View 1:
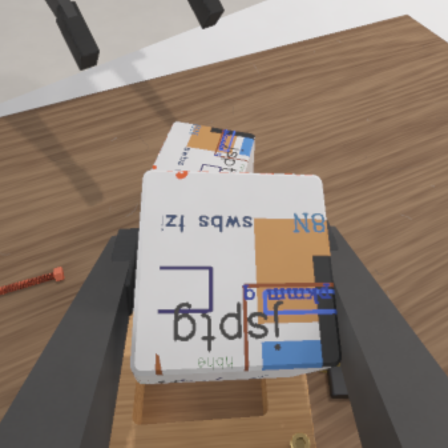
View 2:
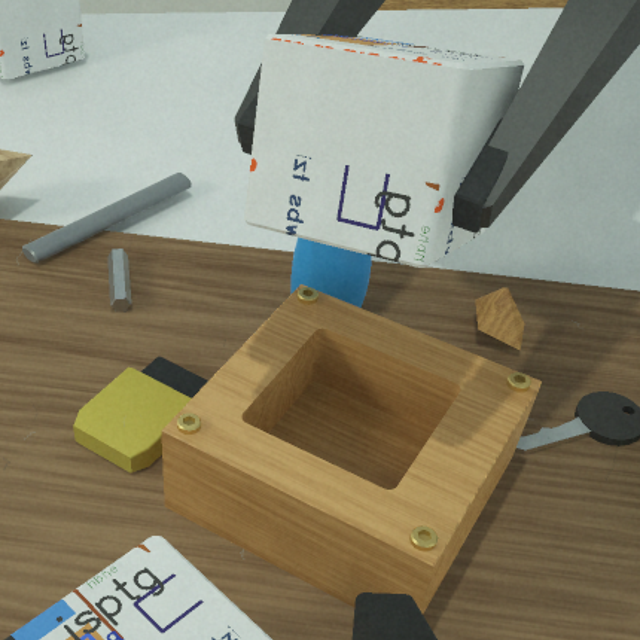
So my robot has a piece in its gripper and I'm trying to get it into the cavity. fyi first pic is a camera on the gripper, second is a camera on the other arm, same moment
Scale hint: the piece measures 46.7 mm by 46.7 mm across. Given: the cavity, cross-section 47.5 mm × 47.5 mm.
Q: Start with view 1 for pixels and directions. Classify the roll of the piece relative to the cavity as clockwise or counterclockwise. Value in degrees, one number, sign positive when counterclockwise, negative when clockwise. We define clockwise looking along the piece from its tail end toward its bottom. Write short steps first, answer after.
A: Across its bottom, its midline runs from [143, 296] to [289, 294]
Matched to the cavity, that would run from [143, 295] to [289, 295]
So it's rolled about 1° counterclockwise
Final answer: 1

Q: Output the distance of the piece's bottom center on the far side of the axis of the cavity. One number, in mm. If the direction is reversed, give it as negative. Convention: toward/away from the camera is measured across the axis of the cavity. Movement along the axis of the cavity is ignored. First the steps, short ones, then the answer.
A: View 1: bottom at [218, 295], cavity at [201, 352]
View 2: bottom at [367, 229], cavity at [353, 402]
Let g be the gap along the axis, d the offset away from view 1's camera, and s the offset to the right in view 1
s ≈ 6.5 mm
In view 1 it looks 15.3 mm out along the axis: 0.42 g + 0.91 d - 0.03 s = 15.3
In view 2 it looks 42.7 mm out along the axis: 0.71 g - 0.67 d + 0.21 s = 42.7
Solving: g = 51.7 mm, d = -6.9 mm
Final answer: -6.9

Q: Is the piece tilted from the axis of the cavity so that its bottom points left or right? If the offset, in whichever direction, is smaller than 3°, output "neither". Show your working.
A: Bottom at [218, 295]
30 mm back along its center line: [231, 272]
If it were straight, that would be at [217, 236]
The difference has a component of 11.8 px right
At about 3.83 px/mm, that's 11.8 / 3.83 = 3.1 mm
Its tail end leans asin(3.1 / 30) = 6° that way, so its bottom points left
Final answer: Left

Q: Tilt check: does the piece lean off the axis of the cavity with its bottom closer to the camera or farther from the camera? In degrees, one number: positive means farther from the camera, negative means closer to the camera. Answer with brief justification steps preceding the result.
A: Bottom at [218, 295]
30 mm back along its center line: [231, 272]
If it were straight, that would be at [217, 236]
The difference has a component of 33.2 px closer to the camera
At about 3.25 px/mm, that's 33.2 / 3.25 = 10.2 mm
Its tail end leans asin(10.2 / 30) = 20° that way, so its bottom points farther from the camera
Final answer: 20

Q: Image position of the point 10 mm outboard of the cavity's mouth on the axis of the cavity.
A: [200, 340]

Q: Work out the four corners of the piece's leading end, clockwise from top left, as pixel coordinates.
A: [148, 224], [284, 225], [294, 373], [138, 380]

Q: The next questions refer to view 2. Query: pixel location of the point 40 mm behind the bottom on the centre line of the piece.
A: [399, 54]

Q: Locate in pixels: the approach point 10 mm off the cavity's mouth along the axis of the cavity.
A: [357, 376]

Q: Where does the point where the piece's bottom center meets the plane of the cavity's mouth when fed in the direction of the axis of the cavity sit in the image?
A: [342, 380]

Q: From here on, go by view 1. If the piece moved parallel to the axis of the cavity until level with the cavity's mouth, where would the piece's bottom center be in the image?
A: [219, 368]

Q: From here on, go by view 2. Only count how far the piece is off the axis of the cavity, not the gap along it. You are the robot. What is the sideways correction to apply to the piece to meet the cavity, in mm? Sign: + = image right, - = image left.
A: +4.0 mm

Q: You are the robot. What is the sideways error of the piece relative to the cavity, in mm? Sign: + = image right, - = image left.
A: -4.0 mm
